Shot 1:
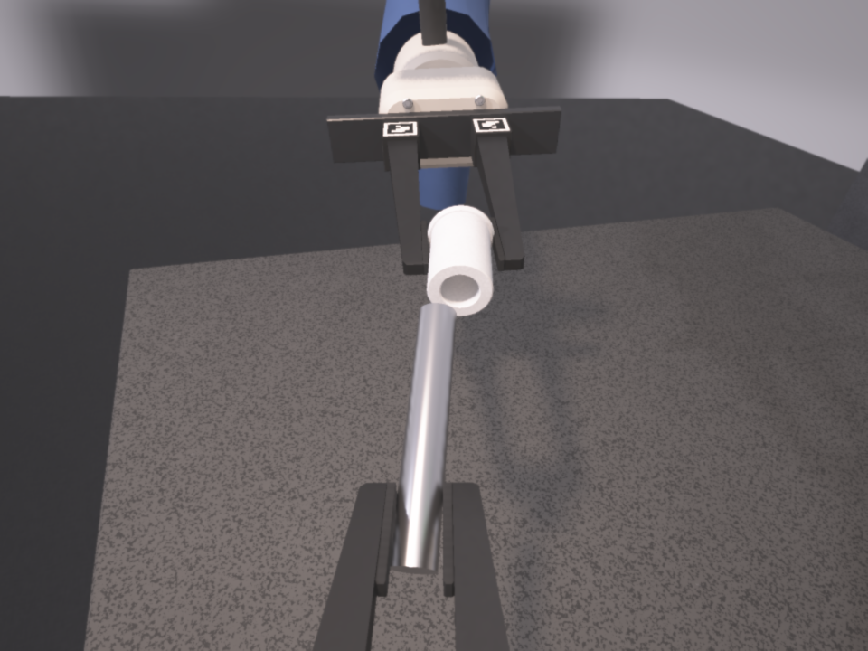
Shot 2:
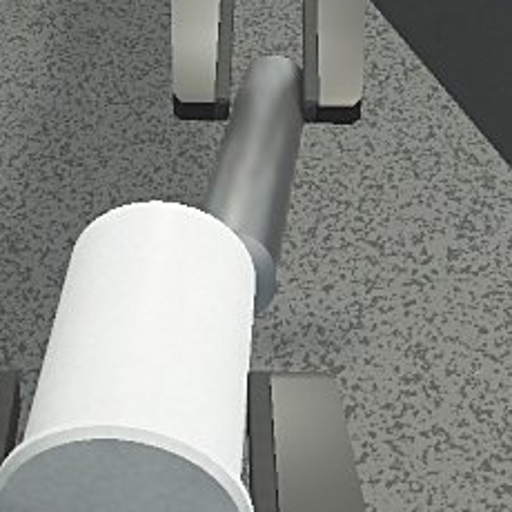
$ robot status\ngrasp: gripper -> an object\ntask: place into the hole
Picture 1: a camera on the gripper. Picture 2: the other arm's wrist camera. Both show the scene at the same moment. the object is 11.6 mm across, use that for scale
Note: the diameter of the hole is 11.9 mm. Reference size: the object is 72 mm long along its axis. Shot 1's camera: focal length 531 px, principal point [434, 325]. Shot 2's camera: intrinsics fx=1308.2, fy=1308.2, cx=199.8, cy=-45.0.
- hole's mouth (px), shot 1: [459, 291]
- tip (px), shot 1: [437, 313]
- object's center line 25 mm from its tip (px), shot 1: [430, 388]
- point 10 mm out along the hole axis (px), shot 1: [459, 312]
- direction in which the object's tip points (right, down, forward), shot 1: [0.08, -0.84, 0.54]
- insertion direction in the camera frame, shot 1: [0.05, -0.66, 0.75]
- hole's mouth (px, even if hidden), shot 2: [162, 273]
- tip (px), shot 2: [226, 277]
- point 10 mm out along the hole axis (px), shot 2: [172, 215]
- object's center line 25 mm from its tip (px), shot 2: [247, 194]
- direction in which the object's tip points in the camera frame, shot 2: [-0.13, 0.20, -0.97]
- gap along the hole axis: 5.2 mm
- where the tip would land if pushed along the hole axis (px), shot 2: [223, 309]
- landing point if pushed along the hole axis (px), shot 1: [438, 303]

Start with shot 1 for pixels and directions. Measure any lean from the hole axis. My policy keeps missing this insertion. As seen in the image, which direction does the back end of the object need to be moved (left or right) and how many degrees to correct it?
Right, 2 degrees

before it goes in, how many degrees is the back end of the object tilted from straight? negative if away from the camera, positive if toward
-16°

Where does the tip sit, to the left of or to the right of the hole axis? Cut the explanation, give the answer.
left

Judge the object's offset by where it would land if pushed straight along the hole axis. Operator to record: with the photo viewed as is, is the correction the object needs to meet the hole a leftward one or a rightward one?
Rightward

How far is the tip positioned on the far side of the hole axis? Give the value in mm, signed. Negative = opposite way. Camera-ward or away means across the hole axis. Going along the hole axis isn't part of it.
4.9
